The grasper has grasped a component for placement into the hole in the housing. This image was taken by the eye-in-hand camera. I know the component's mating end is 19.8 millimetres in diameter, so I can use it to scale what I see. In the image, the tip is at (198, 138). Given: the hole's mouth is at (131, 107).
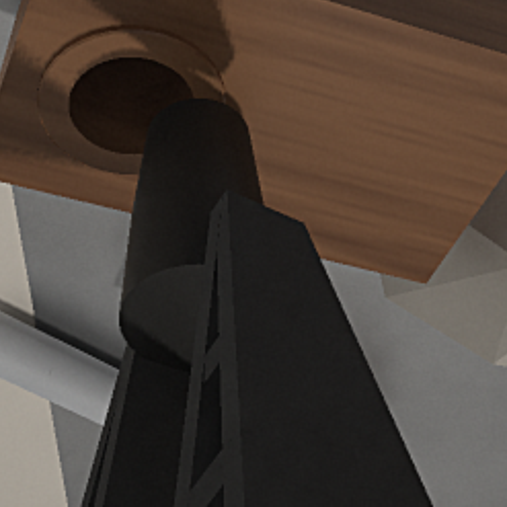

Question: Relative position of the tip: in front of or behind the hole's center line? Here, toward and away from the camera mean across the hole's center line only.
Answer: behind
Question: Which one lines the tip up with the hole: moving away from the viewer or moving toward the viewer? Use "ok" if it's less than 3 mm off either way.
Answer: toward
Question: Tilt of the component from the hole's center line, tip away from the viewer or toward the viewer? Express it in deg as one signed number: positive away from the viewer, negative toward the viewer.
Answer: 1
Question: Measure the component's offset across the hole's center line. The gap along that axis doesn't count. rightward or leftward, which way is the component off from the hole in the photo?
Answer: rightward
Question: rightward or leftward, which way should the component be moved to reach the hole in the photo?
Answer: leftward
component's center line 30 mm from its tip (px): (199, 296)
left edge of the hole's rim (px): (68, 106)
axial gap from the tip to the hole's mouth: 1.6 mm
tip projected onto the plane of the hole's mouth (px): (198, 132)
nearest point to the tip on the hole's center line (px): (131, 114)
